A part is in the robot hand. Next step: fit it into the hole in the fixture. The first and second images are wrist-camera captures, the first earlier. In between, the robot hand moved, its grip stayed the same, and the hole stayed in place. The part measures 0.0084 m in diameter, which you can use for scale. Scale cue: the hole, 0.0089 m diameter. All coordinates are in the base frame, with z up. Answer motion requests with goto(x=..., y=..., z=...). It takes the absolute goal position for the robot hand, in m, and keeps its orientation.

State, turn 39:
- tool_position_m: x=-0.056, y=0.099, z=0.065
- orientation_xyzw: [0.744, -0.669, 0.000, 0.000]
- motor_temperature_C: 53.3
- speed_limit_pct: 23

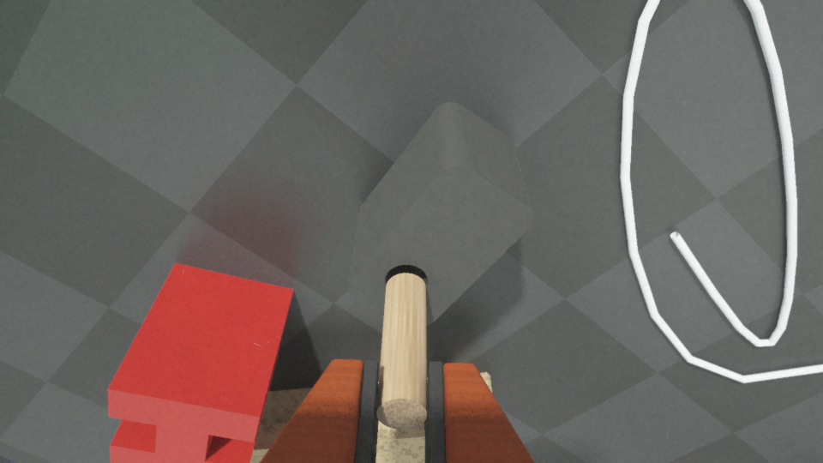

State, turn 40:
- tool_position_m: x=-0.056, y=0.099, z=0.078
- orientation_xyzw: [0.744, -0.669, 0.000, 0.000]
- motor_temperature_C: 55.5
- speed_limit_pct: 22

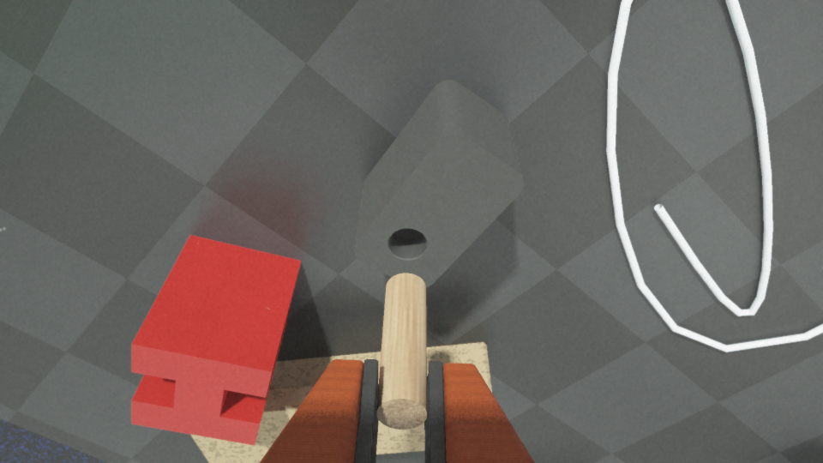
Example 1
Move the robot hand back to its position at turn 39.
goto(x=-0.056, y=0.099, z=0.065)
